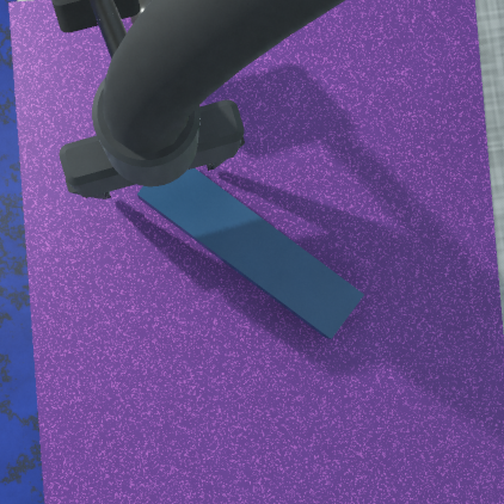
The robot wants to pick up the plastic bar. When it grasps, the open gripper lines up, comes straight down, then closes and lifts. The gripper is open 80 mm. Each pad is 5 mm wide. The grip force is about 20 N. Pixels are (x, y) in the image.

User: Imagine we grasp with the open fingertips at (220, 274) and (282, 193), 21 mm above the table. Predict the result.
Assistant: It's held firmly, and lifts cleanly.
